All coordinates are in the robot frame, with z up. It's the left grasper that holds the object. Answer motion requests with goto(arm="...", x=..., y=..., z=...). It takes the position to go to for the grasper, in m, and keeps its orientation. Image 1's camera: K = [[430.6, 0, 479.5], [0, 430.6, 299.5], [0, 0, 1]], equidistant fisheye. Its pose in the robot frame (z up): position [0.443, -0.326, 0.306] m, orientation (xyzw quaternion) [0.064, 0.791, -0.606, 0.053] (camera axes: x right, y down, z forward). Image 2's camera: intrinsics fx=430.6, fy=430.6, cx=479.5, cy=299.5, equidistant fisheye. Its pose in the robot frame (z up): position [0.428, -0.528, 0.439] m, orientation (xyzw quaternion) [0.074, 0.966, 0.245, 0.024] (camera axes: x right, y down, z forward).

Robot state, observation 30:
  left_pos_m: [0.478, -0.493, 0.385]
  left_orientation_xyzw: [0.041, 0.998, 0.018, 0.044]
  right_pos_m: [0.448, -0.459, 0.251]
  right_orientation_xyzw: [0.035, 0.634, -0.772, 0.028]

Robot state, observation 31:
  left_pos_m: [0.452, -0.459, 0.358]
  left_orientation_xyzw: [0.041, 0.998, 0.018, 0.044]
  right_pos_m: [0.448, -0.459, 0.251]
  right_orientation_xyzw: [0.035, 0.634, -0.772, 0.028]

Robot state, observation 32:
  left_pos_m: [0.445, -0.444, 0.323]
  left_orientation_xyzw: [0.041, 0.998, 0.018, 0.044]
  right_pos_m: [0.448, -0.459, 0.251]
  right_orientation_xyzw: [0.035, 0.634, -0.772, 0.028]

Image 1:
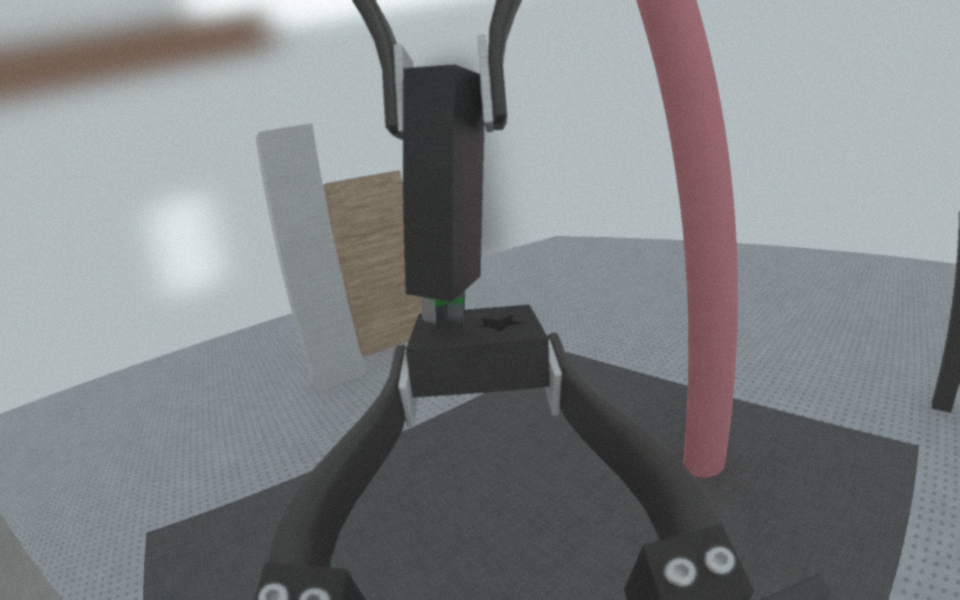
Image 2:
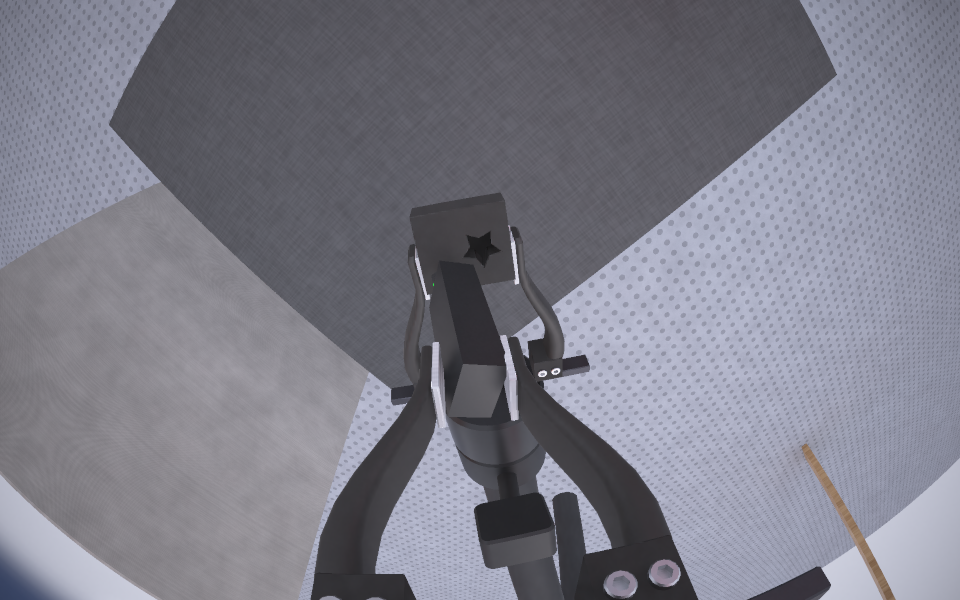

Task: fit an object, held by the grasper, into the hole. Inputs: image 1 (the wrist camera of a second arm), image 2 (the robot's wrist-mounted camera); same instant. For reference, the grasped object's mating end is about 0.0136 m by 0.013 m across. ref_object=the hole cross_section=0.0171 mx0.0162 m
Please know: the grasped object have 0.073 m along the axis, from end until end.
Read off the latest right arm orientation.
[0.035, 0.634, -0.772, 0.028]
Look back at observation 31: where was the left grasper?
[0.452, -0.459, 0.358]
